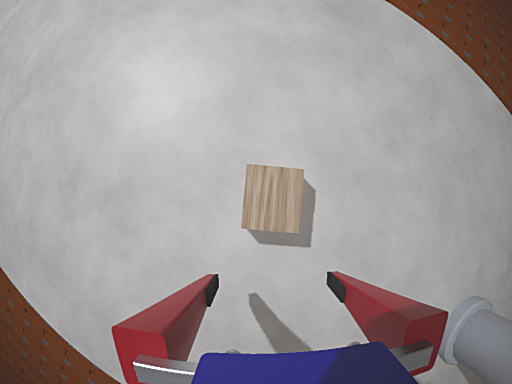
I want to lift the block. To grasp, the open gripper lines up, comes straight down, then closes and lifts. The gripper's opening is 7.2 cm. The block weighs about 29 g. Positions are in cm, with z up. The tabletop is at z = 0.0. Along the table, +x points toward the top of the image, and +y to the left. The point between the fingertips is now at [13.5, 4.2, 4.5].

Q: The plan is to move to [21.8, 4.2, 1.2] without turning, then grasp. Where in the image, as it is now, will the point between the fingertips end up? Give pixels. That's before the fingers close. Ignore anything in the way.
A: [271, 160]

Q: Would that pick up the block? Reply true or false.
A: false

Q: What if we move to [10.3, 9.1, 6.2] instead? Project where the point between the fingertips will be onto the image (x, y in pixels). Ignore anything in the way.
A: [197, 332]

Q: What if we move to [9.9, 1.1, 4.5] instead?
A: [316, 324]

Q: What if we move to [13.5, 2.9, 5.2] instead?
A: [294, 283]

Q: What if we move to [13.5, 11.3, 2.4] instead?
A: [178, 268]

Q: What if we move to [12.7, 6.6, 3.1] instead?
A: [238, 284]
